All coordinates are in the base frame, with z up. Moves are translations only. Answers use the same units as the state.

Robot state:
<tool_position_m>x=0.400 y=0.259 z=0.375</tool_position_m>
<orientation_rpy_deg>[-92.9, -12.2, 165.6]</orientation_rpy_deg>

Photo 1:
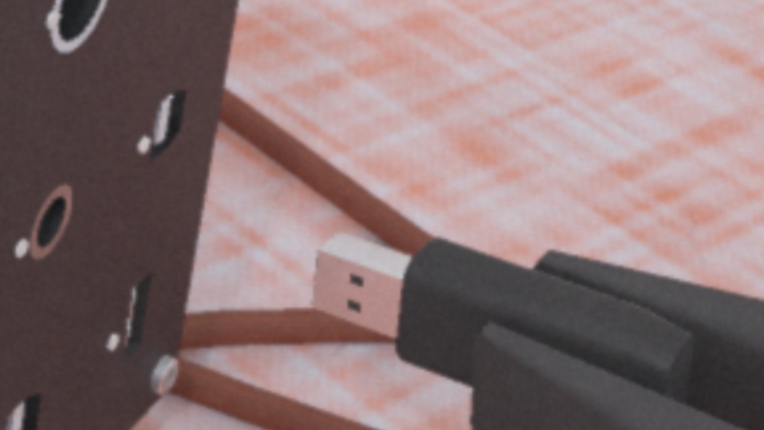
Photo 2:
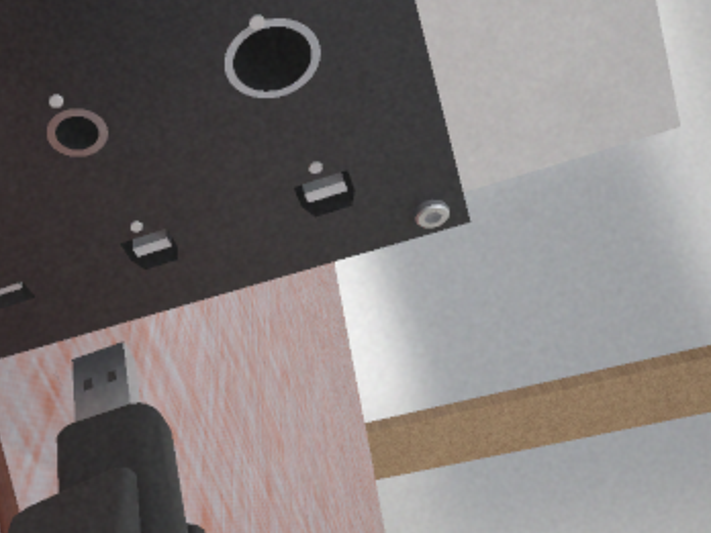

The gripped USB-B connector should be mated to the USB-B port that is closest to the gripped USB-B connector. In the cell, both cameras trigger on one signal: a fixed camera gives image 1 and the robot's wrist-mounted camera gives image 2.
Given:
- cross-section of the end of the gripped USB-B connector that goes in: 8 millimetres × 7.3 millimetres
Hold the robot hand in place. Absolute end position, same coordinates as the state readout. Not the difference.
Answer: x=0.400 y=0.259 z=0.375

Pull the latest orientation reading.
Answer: [-92.9, -12.2, 165.6]
